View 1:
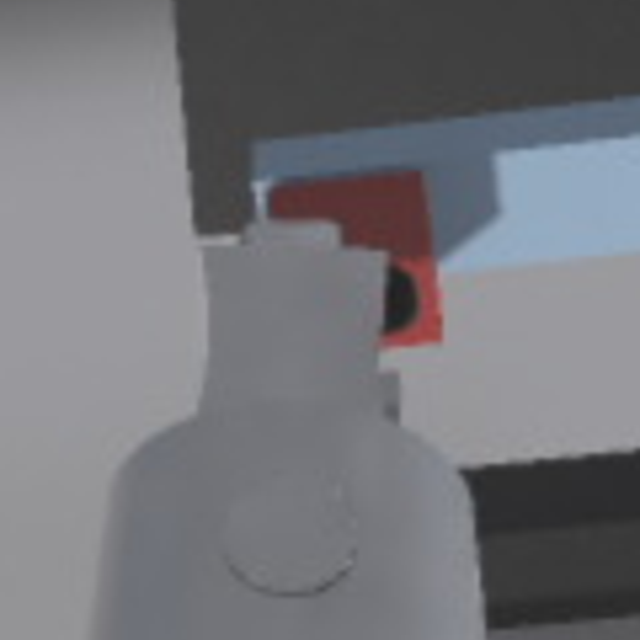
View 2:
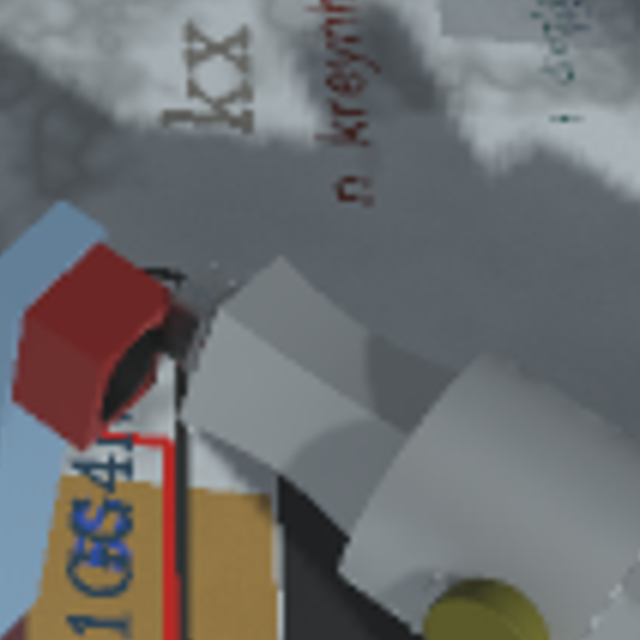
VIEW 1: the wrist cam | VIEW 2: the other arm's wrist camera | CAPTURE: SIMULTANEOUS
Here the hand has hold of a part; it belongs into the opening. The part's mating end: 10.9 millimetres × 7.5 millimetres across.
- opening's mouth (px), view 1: (353, 302)
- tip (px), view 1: (293, 248)
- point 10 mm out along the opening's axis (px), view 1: (356, 384)
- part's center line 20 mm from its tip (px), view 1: (290, 419)
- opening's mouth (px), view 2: (129, 374)
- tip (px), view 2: (180, 305)
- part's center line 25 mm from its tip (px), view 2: (379, 439)
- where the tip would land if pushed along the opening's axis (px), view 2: (179, 305)
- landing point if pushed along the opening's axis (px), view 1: (293, 247)
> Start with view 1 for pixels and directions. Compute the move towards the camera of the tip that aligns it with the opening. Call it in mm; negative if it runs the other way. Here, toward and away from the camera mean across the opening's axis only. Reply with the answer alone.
-7.2
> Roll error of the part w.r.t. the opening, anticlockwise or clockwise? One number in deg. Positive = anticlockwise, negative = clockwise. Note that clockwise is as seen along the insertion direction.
-10
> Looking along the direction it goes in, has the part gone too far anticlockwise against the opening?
No
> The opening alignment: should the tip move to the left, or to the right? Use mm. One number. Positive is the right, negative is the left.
+5.9
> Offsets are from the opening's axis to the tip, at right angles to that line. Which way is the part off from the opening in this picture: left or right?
left
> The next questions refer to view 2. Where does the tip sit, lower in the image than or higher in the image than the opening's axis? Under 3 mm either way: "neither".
higher
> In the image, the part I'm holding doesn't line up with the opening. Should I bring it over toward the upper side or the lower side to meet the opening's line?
lower
